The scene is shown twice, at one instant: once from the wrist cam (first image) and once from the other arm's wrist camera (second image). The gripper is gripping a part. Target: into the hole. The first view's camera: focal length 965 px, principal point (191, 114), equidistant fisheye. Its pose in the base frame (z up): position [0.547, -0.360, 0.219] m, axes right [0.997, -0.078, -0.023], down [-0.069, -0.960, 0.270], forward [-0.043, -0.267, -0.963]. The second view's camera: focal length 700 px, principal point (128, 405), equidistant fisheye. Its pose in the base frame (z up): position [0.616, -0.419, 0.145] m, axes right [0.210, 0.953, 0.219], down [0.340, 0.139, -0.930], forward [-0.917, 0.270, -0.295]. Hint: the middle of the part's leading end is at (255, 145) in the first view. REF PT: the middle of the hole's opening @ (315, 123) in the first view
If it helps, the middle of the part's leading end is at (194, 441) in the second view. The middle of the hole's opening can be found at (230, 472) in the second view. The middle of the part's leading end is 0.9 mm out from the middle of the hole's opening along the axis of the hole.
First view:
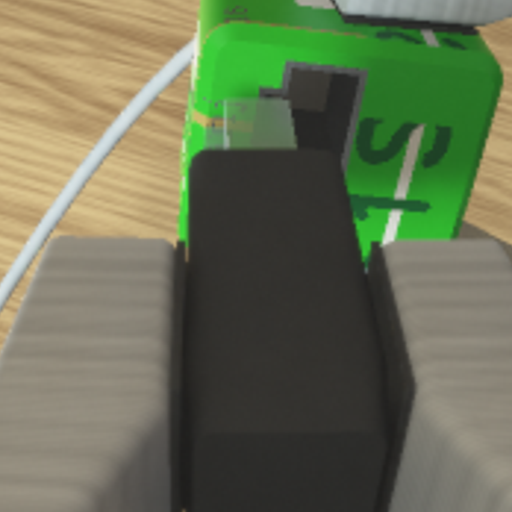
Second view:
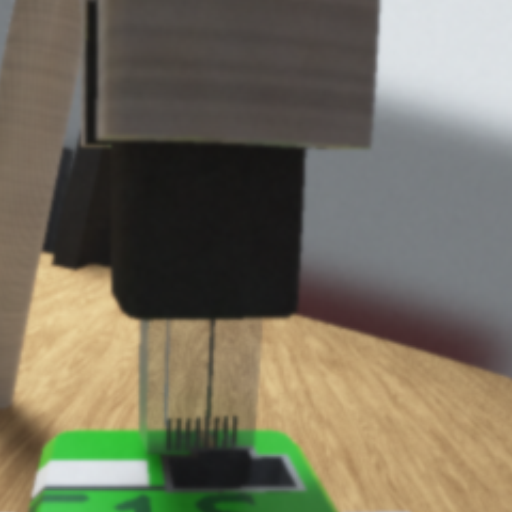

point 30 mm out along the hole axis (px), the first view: (351, 300)
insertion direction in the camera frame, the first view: [0.01, -0.47, 0.88]
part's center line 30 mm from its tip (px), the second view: (203, 159)
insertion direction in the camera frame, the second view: [-0.01, 0.94, 0.34]
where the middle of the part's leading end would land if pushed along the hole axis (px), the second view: (194, 448)
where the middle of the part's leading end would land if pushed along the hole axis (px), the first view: (254, 141)
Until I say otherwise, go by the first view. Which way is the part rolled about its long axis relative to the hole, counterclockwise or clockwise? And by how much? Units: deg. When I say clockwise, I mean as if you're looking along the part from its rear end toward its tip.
counterclockwise, 6°
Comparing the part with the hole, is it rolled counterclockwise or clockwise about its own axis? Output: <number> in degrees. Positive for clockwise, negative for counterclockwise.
-6
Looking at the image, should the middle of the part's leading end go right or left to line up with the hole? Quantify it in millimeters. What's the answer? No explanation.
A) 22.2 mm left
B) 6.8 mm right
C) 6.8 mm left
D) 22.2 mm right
B
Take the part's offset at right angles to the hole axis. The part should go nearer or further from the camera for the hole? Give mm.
Nearer, 1.2 mm.
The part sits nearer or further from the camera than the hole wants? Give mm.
Further, 1.2 mm.
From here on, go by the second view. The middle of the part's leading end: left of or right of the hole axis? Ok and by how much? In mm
left, 4.0 mm
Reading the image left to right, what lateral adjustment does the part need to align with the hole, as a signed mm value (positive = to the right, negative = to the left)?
+4.0 mm
